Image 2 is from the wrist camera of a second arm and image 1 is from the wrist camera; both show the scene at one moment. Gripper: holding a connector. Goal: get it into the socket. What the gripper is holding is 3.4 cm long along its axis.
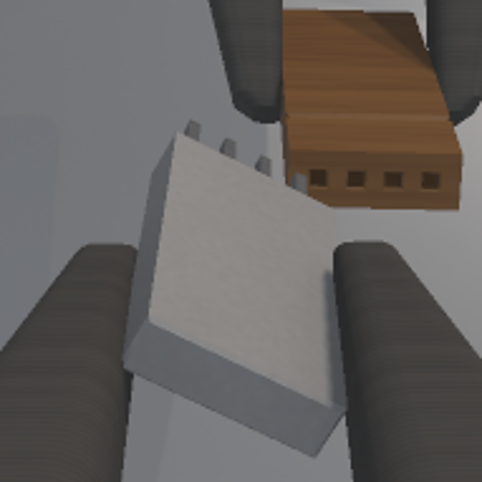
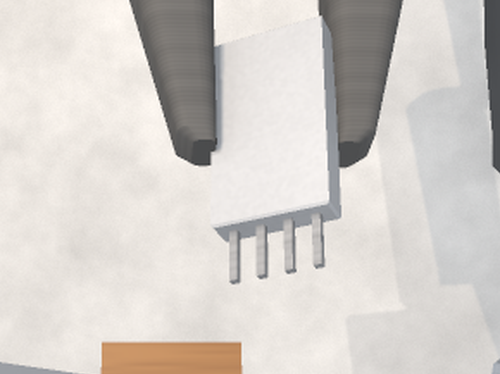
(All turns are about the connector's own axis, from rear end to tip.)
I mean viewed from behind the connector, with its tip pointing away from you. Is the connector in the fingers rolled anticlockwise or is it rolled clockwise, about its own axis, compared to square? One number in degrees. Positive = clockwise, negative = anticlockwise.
28

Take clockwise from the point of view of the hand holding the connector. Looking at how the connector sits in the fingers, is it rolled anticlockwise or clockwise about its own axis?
Clockwise

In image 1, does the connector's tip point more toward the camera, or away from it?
Away

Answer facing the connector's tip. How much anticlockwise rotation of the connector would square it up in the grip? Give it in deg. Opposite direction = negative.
-28
